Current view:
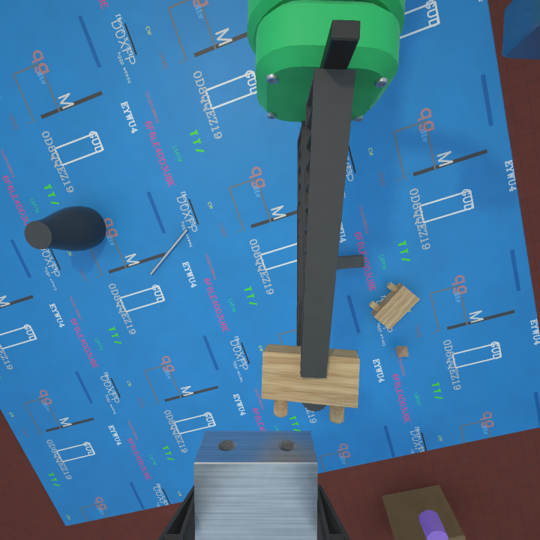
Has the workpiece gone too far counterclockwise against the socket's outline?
No
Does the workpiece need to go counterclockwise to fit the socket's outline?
Yes
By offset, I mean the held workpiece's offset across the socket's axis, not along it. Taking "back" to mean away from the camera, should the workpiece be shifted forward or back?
forward
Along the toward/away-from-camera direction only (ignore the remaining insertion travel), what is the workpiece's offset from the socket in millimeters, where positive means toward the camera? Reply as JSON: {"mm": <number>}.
{"mm": -13}
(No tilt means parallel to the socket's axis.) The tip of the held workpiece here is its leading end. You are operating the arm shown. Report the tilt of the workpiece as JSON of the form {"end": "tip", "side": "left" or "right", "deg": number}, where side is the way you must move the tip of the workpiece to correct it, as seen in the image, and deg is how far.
{"end": "tip", "side": "right", "deg": 2}
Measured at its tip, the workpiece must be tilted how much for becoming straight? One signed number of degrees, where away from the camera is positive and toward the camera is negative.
+2°
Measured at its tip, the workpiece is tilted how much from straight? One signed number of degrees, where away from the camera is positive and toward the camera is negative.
-2°
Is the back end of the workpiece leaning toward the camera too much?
No
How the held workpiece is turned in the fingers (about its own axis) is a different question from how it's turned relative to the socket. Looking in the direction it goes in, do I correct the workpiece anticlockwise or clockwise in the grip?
anticlockwise
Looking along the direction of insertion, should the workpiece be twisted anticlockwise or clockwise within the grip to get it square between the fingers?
anticlockwise
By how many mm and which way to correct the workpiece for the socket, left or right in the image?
23 mm left
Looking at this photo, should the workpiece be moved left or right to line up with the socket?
It should be moved left.
